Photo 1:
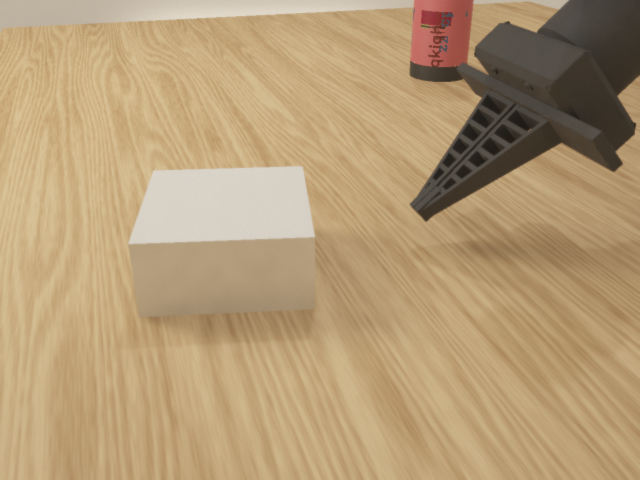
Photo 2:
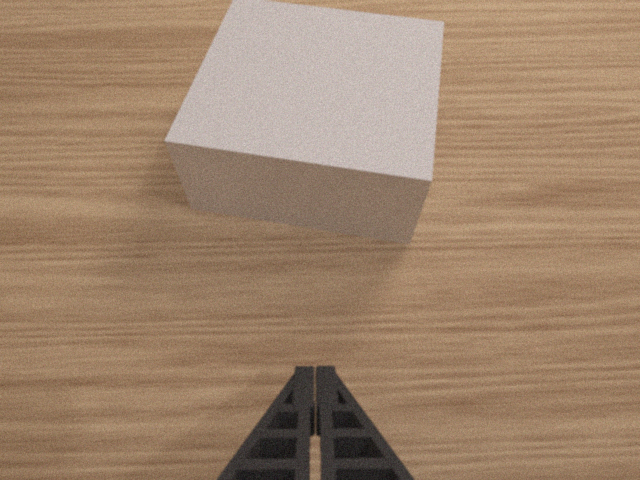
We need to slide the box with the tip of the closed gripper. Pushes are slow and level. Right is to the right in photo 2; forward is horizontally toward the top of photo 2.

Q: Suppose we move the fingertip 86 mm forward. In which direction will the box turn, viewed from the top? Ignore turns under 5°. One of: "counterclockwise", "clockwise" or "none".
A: none

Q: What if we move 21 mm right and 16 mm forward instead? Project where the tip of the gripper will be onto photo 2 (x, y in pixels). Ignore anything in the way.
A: (385, 325)

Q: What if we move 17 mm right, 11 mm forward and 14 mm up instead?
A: (378, 325)

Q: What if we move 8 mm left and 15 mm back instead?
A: (283, 439)
